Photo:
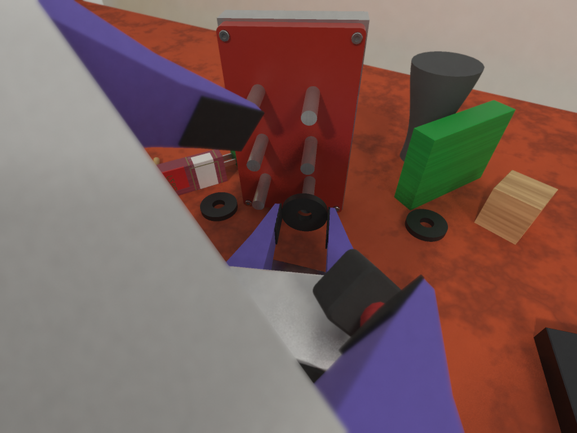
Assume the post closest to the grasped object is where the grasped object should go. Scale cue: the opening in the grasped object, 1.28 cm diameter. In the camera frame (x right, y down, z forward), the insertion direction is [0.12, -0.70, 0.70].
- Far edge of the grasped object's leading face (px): [303, 225]
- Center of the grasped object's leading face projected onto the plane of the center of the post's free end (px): [305, 208]
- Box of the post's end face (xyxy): [299, 204, 312, 213]
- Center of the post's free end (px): [306, 208]
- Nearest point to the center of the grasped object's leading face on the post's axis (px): [306, 210]
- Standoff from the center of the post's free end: 1.9 mm
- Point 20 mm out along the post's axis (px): [304, 226]
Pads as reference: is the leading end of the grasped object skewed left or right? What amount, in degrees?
Hard to tell from this view: somewhere between 10 deg left and 22 deg right. A closer look or another angle would help.
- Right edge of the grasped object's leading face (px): [327, 213]
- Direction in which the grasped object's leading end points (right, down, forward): [0.13, -0.70, 0.70]
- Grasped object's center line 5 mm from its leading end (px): [304, 214]
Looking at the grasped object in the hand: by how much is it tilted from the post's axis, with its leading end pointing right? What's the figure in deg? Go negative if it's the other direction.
0
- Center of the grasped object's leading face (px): [304, 210]
